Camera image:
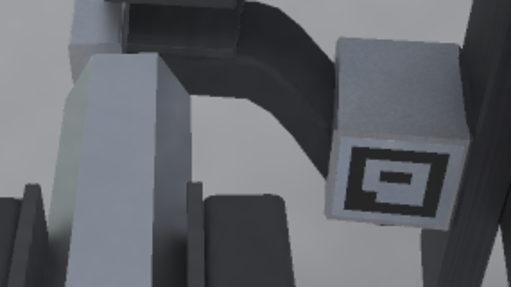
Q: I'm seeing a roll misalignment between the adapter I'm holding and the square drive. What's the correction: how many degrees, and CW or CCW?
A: 30.4° CCW
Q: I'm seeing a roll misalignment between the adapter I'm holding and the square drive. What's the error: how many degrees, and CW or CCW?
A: 30.4° CW
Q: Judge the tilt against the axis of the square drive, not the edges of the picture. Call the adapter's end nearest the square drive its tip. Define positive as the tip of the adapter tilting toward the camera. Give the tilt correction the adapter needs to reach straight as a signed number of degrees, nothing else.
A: 2.8
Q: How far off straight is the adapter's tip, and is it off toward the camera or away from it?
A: 2.8°, away from the camera
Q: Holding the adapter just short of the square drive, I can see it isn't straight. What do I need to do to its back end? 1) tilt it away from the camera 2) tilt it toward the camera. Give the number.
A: 1
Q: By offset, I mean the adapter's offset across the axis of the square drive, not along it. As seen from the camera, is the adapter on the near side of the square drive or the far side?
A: near
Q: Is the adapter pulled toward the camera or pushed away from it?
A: pulled
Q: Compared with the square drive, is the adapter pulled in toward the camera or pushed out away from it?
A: Pulled in
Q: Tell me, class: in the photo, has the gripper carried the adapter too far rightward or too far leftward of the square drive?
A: It has carried it too far rightward.
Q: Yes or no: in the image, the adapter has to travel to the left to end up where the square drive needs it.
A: Yes
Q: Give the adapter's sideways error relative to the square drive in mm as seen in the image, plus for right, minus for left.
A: +4.0 mm
